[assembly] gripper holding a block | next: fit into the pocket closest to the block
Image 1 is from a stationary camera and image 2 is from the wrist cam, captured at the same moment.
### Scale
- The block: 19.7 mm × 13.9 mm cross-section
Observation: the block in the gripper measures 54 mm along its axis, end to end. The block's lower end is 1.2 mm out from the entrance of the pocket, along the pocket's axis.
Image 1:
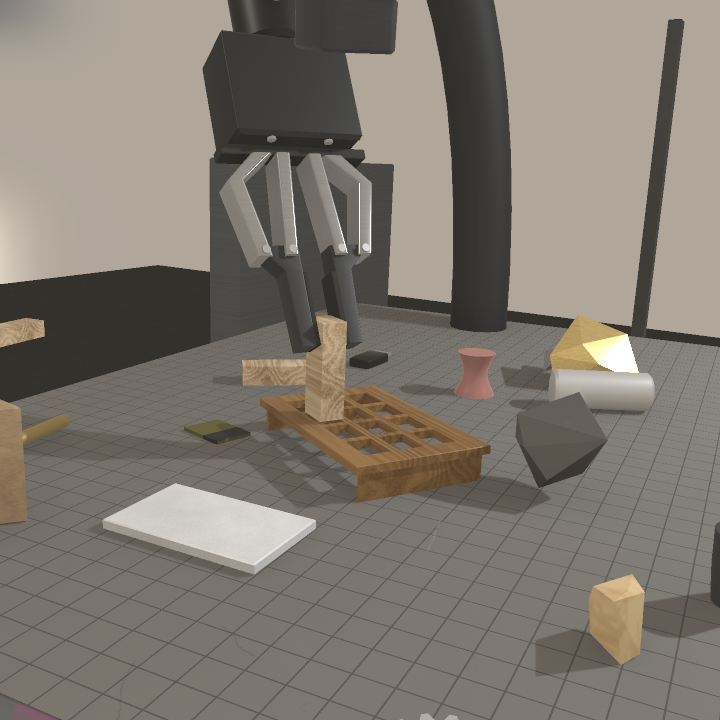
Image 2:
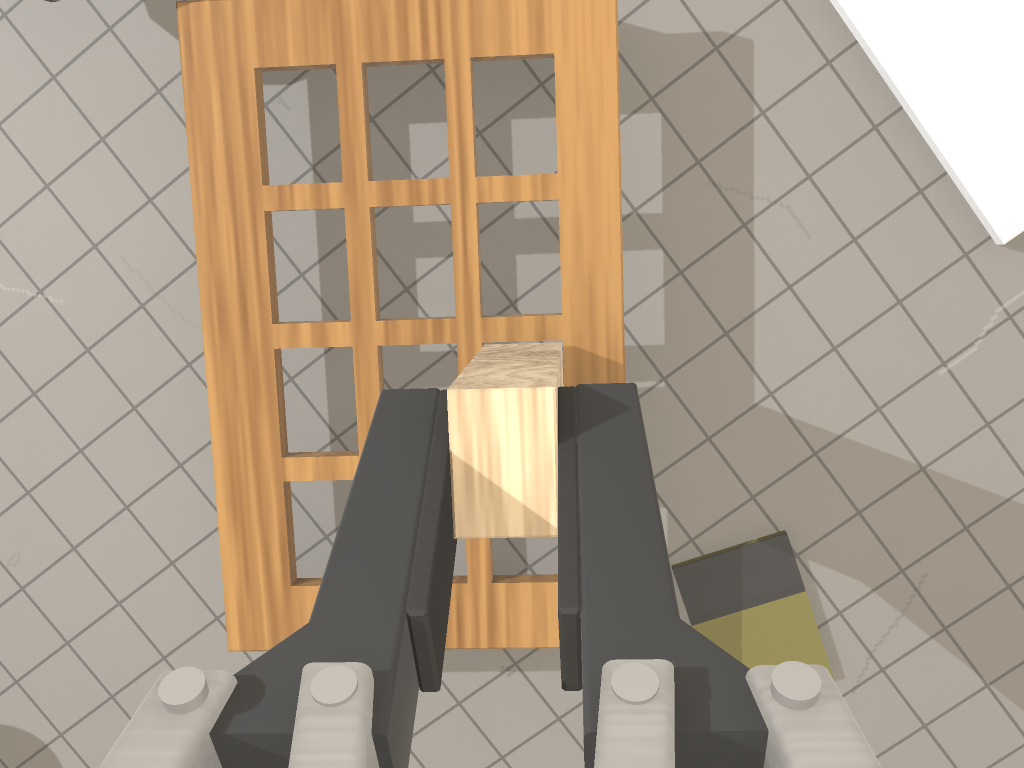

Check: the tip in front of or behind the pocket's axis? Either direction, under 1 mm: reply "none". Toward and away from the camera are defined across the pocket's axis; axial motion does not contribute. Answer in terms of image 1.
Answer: none
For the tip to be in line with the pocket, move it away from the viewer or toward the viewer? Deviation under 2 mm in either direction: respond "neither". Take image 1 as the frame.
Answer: neither
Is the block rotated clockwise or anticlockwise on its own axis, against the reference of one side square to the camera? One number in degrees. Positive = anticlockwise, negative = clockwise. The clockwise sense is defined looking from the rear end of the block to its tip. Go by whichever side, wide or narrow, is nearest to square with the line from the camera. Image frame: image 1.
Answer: 27
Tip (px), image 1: (323, 415)
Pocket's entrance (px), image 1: (324, 417)
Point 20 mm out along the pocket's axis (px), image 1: (325, 382)
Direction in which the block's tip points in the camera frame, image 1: [-0.04, 0.97, 0.23]
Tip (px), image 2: (525, 397)
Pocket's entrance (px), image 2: (524, 397)
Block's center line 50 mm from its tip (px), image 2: (505, 457)
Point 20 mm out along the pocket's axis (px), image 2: (518, 416)
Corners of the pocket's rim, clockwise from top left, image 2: (481, 342), (562, 340), (565, 451), (486, 452)
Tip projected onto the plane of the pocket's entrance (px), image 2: (525, 396)
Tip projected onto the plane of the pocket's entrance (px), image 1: (323, 417)
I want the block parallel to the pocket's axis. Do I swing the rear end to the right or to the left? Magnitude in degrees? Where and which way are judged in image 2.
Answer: 0°
